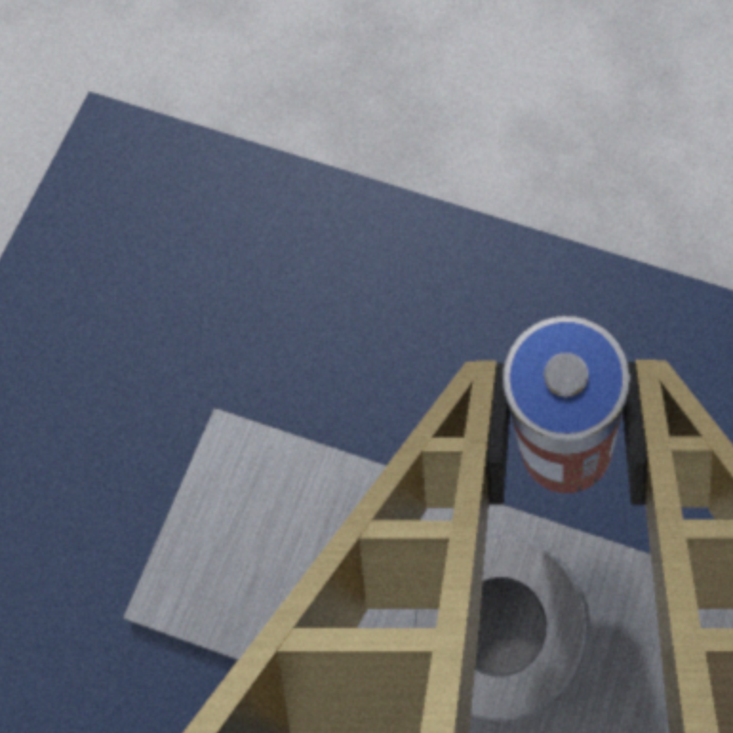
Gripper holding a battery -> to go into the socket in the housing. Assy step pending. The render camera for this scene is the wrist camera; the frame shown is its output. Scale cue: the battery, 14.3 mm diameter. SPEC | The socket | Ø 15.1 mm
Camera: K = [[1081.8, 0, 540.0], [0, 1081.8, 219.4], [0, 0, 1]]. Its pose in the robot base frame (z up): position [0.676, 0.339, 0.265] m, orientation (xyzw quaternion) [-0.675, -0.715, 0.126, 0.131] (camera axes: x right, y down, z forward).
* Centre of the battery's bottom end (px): [566, 446]
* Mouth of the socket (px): [500, 626]
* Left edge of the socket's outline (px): [452, 626]
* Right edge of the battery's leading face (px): [612, 446]
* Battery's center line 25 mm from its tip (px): [566, 417]
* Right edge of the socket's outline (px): [546, 626]
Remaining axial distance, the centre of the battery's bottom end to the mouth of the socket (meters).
Unclear from nearly end-on: probably 0.0020 to 0.0220 m. A side view would settle it.
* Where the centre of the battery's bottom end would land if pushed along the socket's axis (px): [563, 461]
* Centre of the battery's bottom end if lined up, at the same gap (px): [498, 625]
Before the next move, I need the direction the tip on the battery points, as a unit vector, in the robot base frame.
[0.00, 0.04, -1.00]
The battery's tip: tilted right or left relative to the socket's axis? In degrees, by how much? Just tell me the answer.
2° right
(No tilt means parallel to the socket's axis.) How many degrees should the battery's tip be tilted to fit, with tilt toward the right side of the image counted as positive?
-2°
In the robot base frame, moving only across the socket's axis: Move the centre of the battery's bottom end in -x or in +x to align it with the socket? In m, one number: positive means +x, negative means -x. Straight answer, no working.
0.0267
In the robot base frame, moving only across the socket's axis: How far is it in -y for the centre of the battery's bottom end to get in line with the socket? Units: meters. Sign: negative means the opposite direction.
0.0089
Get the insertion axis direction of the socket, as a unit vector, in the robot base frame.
[0.00, 0.00, -1.00]
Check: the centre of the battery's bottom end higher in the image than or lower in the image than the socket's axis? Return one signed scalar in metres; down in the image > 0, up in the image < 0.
-0.0262
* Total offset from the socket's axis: 0.0281 m
